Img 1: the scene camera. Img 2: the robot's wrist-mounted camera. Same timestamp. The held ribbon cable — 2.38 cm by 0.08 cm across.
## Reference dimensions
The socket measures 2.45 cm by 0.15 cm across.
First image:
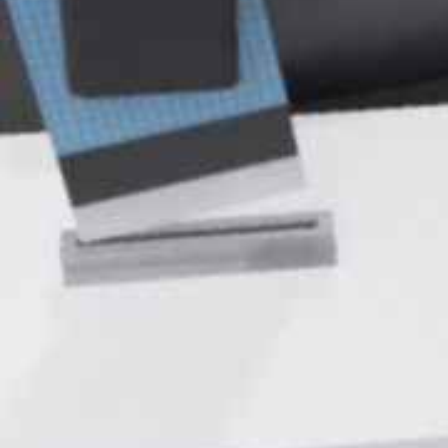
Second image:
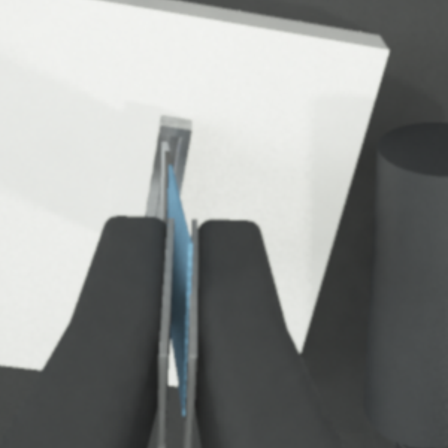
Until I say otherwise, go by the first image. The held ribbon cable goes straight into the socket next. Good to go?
No. Swing the held ribbon cable's tail end 7° to the right and 6° toward the viewer, pivoting on its tip. Turn it 7° clockwise, as seen from its tail end. Then slide it straight in.
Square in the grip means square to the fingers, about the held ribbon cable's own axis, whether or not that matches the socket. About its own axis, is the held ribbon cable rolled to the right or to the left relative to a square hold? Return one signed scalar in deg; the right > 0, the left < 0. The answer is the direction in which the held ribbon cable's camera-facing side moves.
0
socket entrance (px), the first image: (197, 231)
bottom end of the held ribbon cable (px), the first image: (195, 214)
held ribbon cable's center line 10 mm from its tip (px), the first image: (172, 128)
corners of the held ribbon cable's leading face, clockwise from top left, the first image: (83, 239), (305, 186), (306, 189), (84, 242)
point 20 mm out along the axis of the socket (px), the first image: (174, 63)
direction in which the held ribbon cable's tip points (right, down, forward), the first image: [0.11, 0.84, 0.53]
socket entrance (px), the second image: (162, 206)
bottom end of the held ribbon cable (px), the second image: (163, 213)
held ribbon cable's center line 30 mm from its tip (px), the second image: (182, 308)
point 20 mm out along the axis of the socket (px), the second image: (158, 276)
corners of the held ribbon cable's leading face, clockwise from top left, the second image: (162, 143), (167, 143), (164, 277), (159, 277)
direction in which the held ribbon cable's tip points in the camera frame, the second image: [-0.14, -0.39, 0.91]
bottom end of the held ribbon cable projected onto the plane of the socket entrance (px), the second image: (163, 206)
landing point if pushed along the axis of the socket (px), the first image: (198, 231)
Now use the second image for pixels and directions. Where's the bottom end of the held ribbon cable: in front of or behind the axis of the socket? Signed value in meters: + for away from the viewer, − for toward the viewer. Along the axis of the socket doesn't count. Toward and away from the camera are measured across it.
0.0000
